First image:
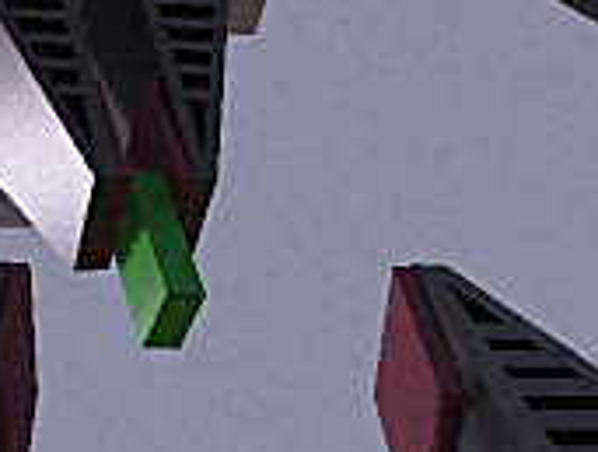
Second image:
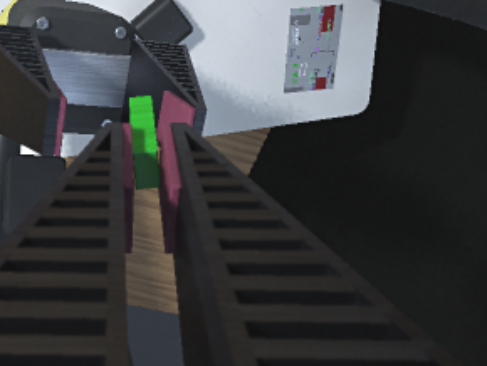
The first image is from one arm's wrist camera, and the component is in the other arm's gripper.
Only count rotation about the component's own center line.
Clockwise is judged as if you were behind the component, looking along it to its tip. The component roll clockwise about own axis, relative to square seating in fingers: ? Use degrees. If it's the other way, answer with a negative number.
-7
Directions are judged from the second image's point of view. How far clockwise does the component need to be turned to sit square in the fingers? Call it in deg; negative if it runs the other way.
7
